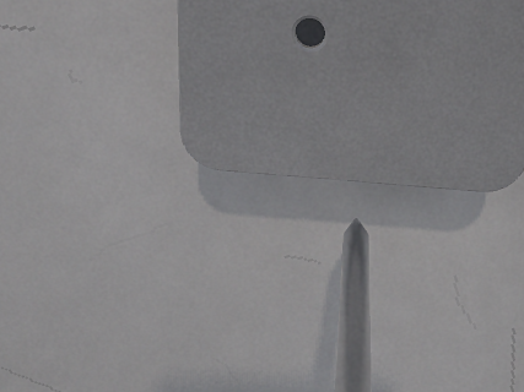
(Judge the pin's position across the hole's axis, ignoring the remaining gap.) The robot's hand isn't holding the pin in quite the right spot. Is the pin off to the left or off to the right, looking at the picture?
It's off to the right.
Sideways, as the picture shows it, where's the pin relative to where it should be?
Too far right
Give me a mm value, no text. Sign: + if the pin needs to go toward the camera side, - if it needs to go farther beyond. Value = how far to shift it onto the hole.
38.6
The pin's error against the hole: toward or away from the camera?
Away
